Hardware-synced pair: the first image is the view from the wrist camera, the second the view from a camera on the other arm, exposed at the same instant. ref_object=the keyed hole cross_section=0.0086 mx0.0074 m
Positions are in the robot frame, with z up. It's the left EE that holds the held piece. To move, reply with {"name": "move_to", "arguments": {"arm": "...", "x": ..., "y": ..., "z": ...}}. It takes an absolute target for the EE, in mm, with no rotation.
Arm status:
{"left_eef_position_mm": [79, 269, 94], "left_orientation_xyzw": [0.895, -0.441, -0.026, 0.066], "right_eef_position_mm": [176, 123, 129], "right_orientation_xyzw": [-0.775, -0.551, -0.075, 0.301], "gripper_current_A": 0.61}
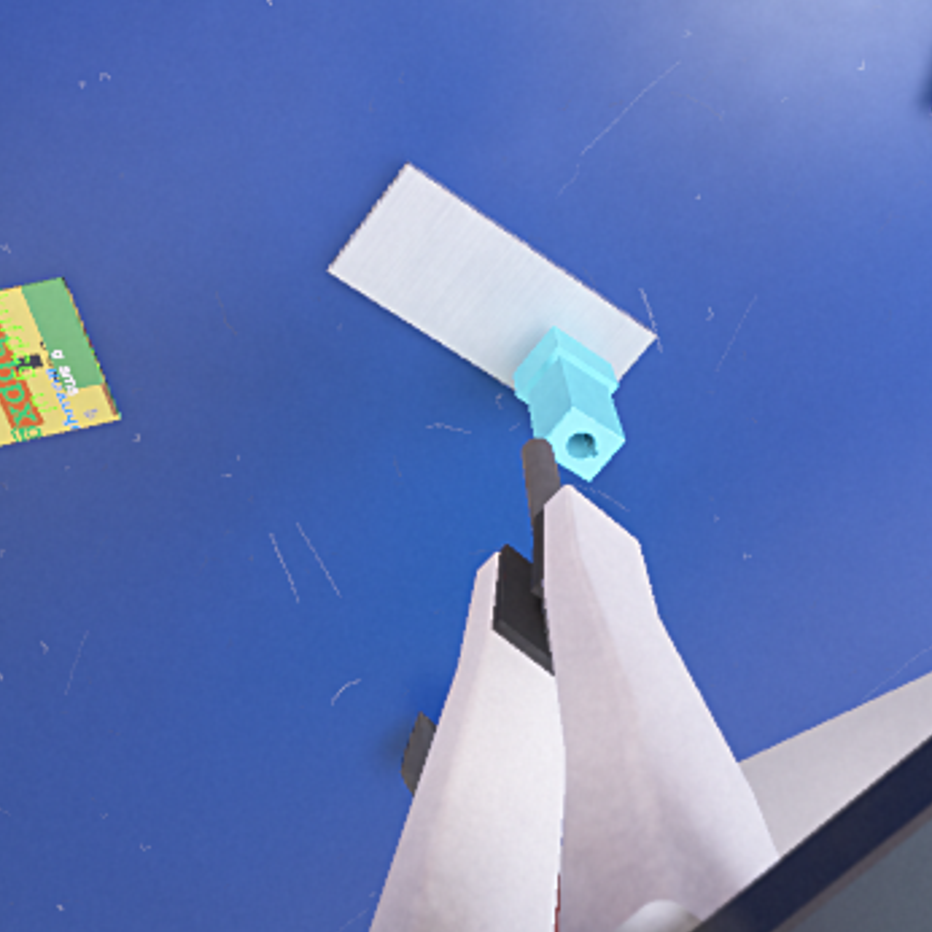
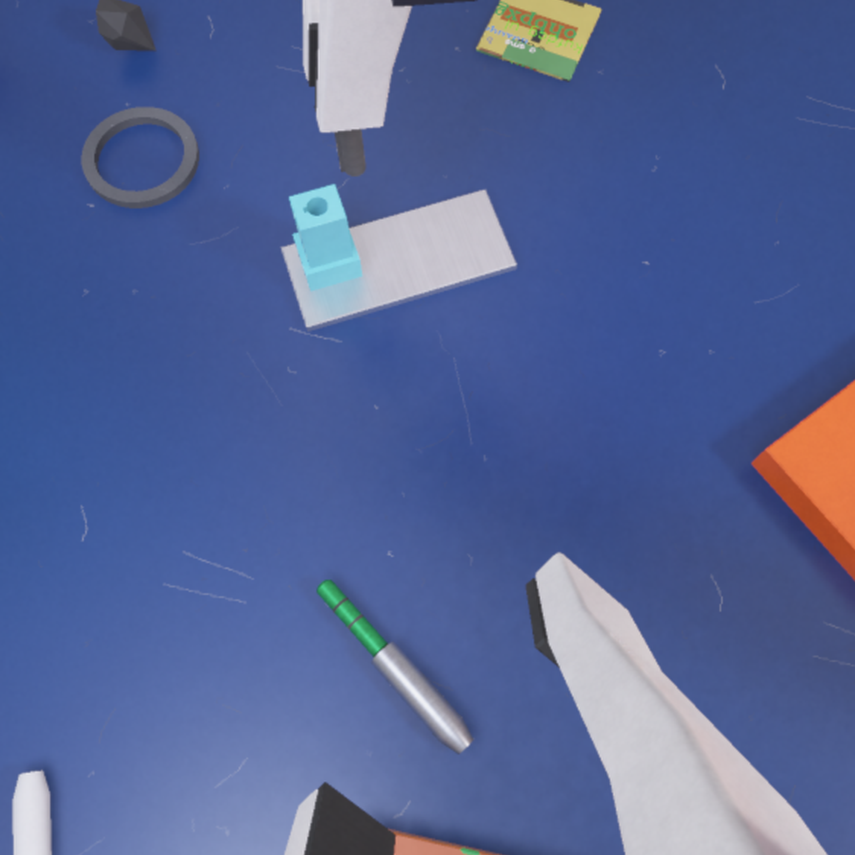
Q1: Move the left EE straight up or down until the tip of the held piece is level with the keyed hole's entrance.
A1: {"name": "move_to", "arguments": {"arm": "left", "x": 79, "y": 269, "z": 79}}
